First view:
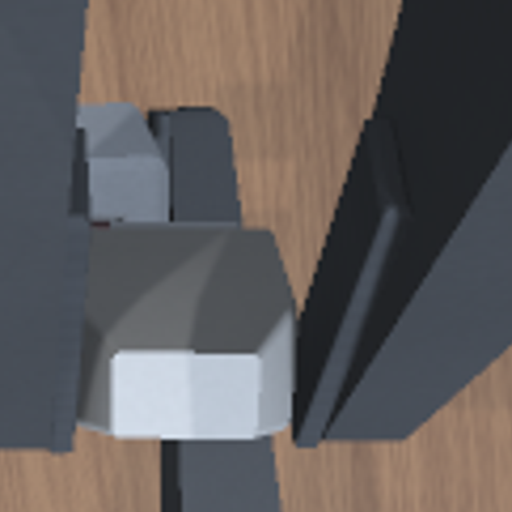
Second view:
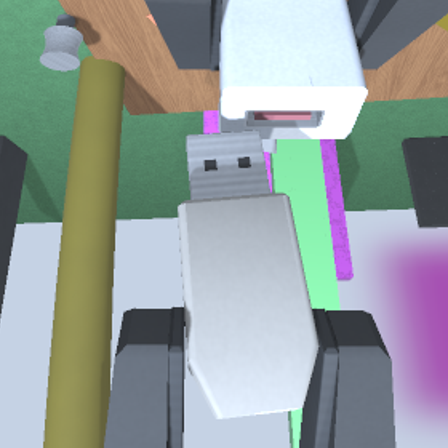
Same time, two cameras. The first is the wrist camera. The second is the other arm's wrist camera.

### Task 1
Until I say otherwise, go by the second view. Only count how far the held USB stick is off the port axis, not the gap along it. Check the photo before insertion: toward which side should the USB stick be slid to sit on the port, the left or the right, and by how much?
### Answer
The right, 10.4 mm
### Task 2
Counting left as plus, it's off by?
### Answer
10.4 mm
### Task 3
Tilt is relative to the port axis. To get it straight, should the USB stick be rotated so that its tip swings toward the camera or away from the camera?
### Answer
Away from the camera
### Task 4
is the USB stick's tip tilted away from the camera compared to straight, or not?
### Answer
no
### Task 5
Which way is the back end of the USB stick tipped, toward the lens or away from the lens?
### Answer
Away from the lens
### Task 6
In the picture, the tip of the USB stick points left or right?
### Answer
left
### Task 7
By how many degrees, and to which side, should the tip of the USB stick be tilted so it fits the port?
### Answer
5° to the right
